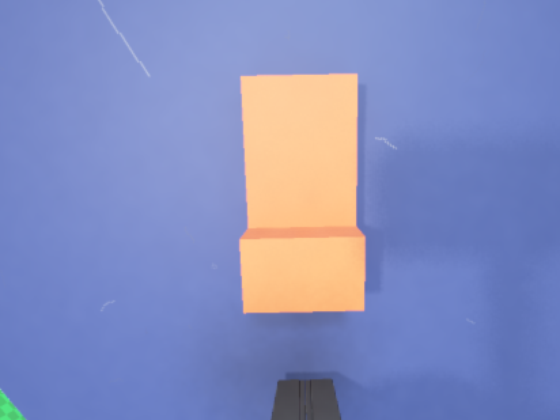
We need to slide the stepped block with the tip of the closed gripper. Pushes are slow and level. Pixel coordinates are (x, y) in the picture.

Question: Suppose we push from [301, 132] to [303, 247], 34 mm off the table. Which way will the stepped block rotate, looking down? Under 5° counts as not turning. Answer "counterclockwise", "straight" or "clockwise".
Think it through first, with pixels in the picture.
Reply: In the picture, it goes mostly down.
The center of mass is at [301, 210]. Projected to the push's height, it's at [302, 217].
The push's line passes through the center of mass.
Pushing down, through the center of mass, slides it with almost no turn.
Answer: straight
